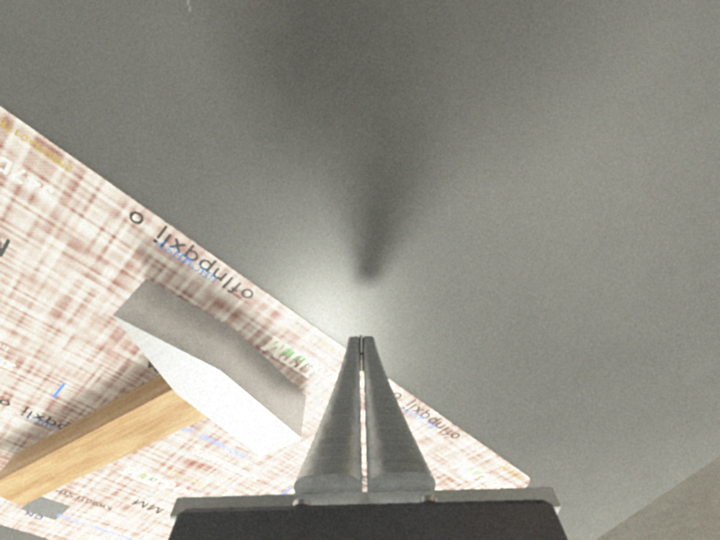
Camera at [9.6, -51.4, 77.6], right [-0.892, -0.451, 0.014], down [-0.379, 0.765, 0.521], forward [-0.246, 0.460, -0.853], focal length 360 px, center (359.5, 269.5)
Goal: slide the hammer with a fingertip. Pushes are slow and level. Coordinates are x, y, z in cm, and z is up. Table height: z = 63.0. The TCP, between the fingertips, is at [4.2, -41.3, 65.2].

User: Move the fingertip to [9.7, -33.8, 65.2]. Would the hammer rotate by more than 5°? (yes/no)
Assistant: no
